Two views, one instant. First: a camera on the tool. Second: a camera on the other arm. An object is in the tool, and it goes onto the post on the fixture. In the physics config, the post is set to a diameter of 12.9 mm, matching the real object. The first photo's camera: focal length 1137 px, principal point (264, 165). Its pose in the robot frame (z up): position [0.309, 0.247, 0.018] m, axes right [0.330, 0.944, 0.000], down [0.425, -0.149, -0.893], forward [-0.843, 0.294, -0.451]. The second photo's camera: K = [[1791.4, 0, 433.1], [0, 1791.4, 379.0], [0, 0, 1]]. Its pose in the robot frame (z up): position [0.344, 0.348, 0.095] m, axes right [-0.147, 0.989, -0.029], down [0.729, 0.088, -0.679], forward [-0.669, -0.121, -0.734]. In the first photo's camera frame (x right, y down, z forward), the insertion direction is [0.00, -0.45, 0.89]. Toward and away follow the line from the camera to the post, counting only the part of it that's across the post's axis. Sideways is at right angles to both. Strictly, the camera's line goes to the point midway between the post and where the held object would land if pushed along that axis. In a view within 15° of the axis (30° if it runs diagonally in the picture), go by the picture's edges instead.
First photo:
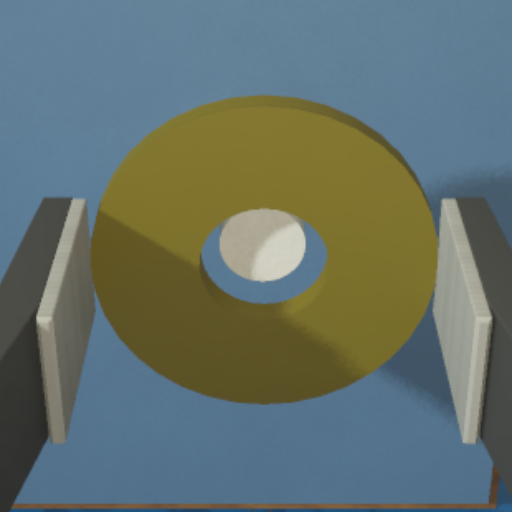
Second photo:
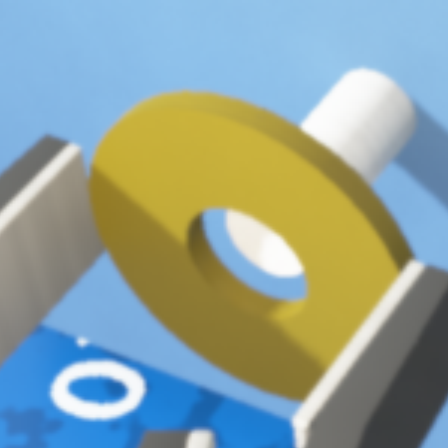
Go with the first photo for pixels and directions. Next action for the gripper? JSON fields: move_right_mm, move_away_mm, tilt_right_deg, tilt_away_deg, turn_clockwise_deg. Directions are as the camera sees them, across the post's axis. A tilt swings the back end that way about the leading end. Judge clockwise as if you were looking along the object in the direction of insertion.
{"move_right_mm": -0.3, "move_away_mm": 0.0, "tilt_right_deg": 0, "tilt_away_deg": 0, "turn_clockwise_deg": 0}
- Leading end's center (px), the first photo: (264, 250)
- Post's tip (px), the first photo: (262, 244)
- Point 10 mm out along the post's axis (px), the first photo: (262, 281)
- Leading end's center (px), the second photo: (262, 245)
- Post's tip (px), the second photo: (267, 237)
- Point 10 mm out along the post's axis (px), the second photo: (228, 284)
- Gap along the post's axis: 1.6 mm
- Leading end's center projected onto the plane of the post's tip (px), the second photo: (268, 238)
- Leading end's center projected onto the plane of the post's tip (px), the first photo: (264, 245)
